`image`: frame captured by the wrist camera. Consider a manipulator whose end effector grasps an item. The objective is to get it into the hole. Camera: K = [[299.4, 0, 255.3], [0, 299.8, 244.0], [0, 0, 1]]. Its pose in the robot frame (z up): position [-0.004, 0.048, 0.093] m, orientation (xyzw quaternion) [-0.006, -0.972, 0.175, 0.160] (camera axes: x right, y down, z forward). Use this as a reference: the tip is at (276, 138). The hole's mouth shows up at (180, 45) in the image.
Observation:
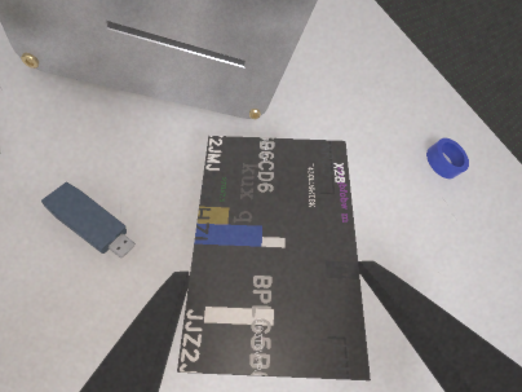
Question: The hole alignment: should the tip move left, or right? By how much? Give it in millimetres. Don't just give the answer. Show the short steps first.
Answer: Tip at (276, 138), hole at (180, 45)
Gap along the axis ≈ 40.7 mm
Pushed straight in, it lands at (273, 64)
Its miss has a component of 93.8 px right
Scale that way ≈ 2.35 px/mm
Offset = 93.8 / 2.35 = 39.9 mm
Answer: 39.9 mm left
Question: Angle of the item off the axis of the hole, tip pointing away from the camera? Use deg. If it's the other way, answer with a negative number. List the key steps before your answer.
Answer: Tip at (276, 138)
50 mm back along its center line: (275, 256)
If it were straight, that would be at (282, 259)
The difference has a component of 2.4 px closer to the camera
At about 1.09 px/mm, that's 2.4 / 1.09 = 2.2 mm
Its tail end leans asin(2.2 / 50) = 3° that way, so its tip points farther from the camera
Answer: 3
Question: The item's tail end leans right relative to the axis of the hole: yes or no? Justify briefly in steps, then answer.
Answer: Tip at (276, 138)
50 mm back along its center line: (275, 256)
If it were straight, that would be at (282, 259)
The difference has a component of 8.4 px left
At about 2.97 px/mm, that's 8.4 / 2.97 = 2.8 mm
Its tail end leans asin(2.8 / 50) = 3° that way, so its tip points right
Answer: no
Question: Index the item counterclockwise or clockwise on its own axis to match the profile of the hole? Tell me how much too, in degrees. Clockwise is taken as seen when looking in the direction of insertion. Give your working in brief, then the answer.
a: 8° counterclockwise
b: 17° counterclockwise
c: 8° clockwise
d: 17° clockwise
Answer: Across its tip, its midline runs from (212, 136) to (341, 141)
Matched to the hole, that would run from (212, 121) to (334, 154)
So it's rolled about 17° counterclockwise
Answer: d
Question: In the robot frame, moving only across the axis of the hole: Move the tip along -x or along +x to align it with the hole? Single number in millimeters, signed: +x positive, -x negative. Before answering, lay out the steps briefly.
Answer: Move right ≈ -39.9 mm, along [-0.98, 0.06, 0.20]
Move farther from the camera ≈ -4.2 mm, along [-0.20, 0.01, -0.98]
x: -39.9 × -0.98 + -4.2 × -0.2 = 39.9 mm
Answer: 39.9
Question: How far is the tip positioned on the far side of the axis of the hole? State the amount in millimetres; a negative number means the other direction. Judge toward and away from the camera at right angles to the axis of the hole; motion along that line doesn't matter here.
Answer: 4.2
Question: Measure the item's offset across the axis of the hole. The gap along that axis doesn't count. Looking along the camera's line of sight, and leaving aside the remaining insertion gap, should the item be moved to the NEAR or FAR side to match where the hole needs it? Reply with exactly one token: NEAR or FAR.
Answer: NEAR
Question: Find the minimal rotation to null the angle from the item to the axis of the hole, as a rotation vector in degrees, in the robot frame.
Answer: [-2, 0, 4]
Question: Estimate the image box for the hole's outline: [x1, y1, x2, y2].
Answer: [106, 21, 245, 66]
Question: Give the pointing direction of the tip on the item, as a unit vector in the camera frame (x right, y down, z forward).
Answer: [0.04, -0.91, 0.40]
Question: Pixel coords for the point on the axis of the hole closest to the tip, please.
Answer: (171, 123)
